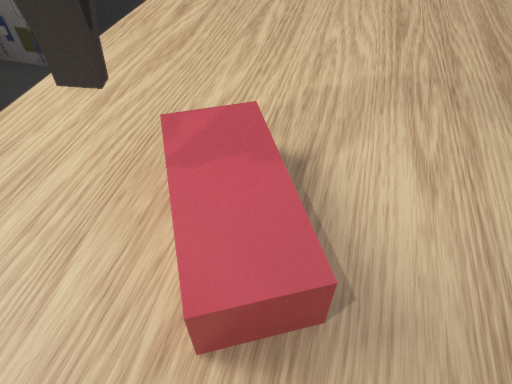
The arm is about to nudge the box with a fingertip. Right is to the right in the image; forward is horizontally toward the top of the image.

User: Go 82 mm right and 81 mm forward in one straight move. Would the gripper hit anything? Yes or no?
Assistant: No
